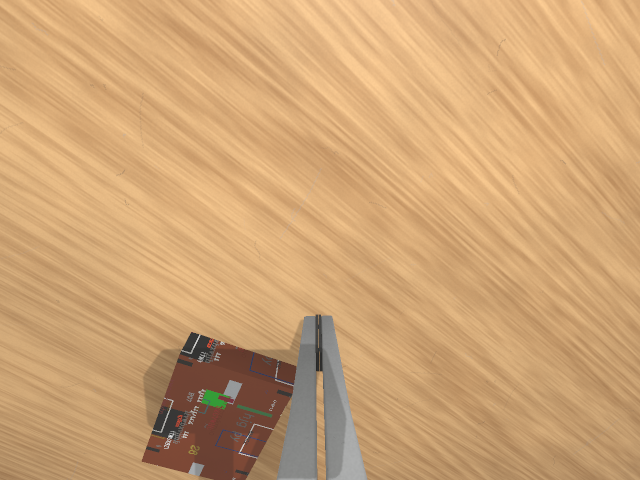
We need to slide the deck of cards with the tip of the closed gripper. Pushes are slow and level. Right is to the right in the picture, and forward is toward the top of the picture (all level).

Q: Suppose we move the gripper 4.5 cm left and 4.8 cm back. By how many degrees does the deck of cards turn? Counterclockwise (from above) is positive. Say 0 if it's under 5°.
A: 0
